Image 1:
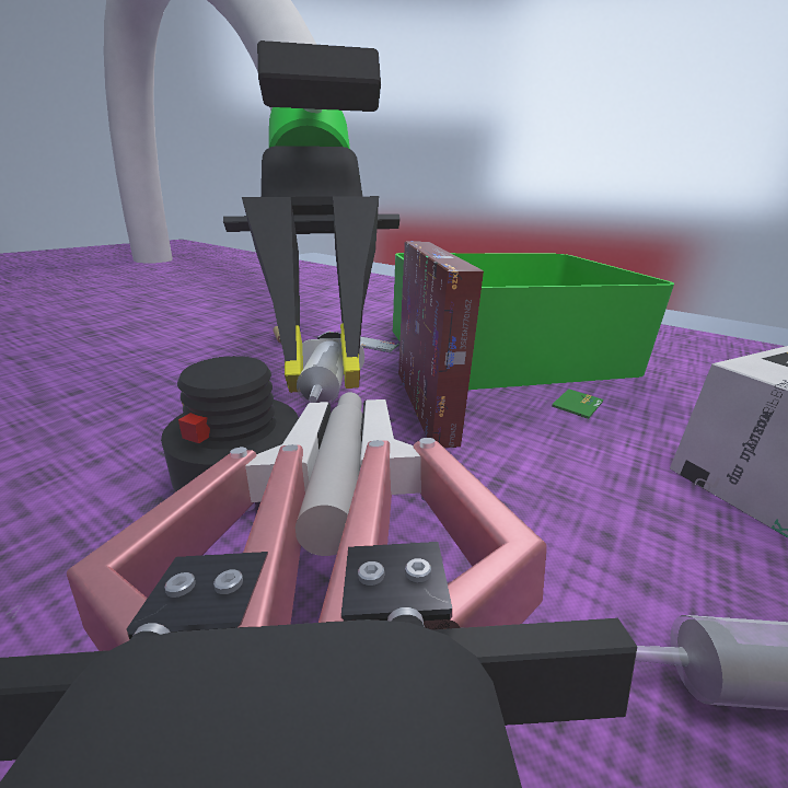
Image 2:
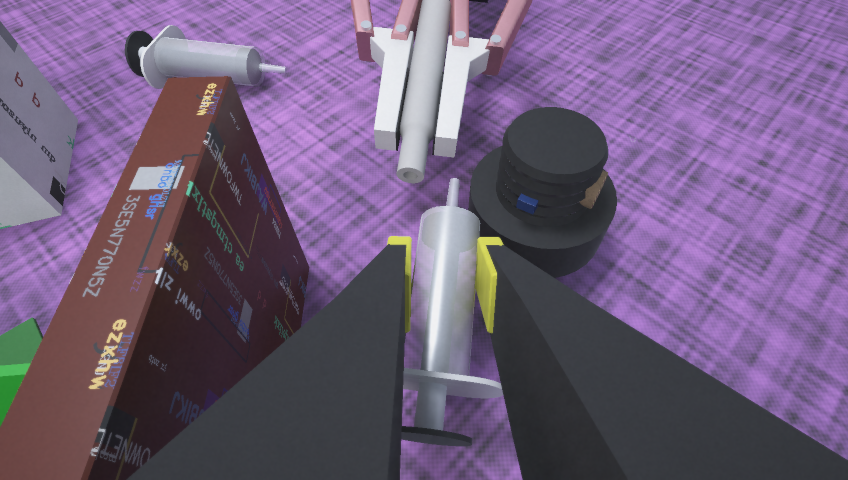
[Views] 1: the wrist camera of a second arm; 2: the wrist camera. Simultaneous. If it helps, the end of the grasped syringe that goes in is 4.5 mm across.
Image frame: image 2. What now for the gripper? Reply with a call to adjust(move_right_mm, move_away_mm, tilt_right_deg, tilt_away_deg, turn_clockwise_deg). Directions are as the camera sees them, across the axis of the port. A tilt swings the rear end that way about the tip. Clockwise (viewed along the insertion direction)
adjust(-16.9, 2.5, 0, 3, 0)
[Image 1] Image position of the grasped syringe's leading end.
(312,399)
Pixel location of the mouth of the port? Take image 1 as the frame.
(350,403)
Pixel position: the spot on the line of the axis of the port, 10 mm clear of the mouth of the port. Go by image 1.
(351,396)
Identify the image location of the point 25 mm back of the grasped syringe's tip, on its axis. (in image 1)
(320,382)
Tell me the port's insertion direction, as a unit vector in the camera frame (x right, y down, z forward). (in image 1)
[0.04, 0.29, -0.96]
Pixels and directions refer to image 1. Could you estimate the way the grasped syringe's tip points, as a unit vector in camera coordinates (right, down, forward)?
[0.04, 0.33, -0.94]
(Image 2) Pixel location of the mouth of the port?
(410,175)
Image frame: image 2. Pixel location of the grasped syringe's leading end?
(454,180)
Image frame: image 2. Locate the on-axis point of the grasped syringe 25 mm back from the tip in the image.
(448,239)
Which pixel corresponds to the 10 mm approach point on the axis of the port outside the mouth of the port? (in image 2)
(406,198)
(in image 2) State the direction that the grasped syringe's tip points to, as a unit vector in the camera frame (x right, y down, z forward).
[0.12, -0.87, 0.47]
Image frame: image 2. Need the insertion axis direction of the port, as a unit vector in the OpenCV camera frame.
[0.12, -0.90, 0.43]
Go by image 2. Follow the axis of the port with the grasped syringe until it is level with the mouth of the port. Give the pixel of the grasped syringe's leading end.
(455,177)
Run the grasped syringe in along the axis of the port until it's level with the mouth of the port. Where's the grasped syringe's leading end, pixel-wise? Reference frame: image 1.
(312,400)
